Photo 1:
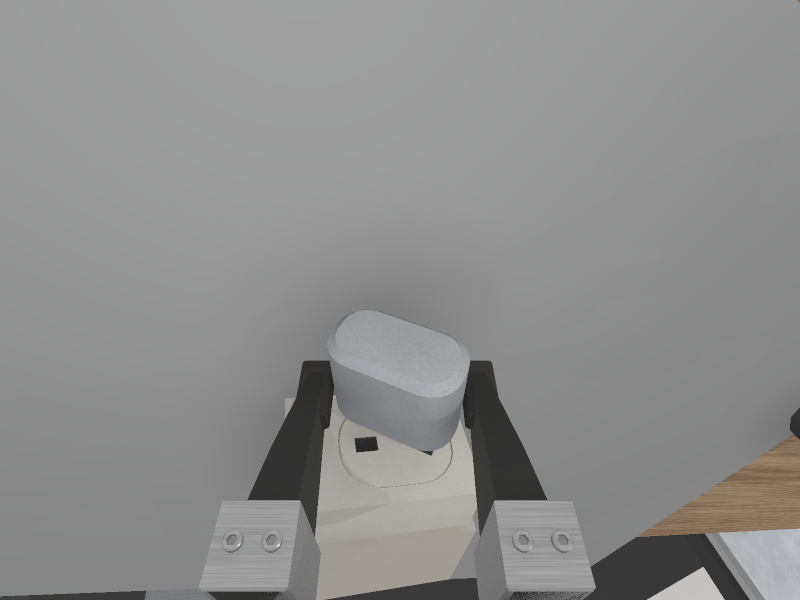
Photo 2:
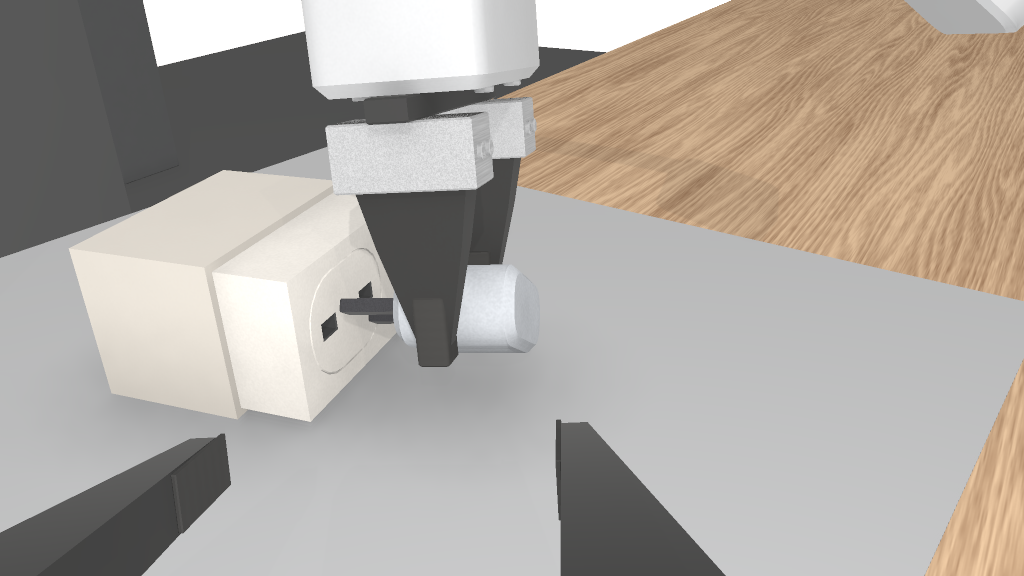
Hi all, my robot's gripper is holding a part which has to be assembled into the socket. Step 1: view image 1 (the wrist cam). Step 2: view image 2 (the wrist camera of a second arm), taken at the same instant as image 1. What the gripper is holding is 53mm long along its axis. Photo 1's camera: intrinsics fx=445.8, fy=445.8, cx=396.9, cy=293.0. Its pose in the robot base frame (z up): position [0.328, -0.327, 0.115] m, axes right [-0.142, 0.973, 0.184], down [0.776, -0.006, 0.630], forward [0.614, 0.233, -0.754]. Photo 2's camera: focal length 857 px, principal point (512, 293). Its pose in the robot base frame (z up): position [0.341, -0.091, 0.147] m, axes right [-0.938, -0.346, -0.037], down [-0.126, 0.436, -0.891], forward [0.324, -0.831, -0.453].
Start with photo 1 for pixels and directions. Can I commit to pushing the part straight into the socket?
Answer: No. Tilt the part's rear end 7° right and 8° away from the camera, pivoting on its leading end. Turn it 35° counterclockwise, as seen from its rear end. Then guide it straight in.

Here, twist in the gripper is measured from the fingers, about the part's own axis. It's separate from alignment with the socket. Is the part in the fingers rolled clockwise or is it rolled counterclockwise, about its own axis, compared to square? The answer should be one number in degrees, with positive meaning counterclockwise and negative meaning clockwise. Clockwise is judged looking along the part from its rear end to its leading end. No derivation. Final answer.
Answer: -25

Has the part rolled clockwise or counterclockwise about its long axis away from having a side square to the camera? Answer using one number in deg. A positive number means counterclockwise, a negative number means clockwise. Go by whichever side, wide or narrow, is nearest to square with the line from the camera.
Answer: -25
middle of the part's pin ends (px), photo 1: (397, 436)
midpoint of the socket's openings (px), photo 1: (395, 441)
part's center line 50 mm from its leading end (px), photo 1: (397, 350)
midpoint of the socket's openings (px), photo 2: (348, 310)
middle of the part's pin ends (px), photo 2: (358, 311)
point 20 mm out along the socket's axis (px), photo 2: (407, 318)
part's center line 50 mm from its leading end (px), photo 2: (518, 310)
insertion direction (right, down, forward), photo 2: [-0.94, -0.13, 0.32]
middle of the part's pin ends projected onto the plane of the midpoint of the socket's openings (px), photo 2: (348, 310)
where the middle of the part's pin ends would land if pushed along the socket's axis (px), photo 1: (396, 441)
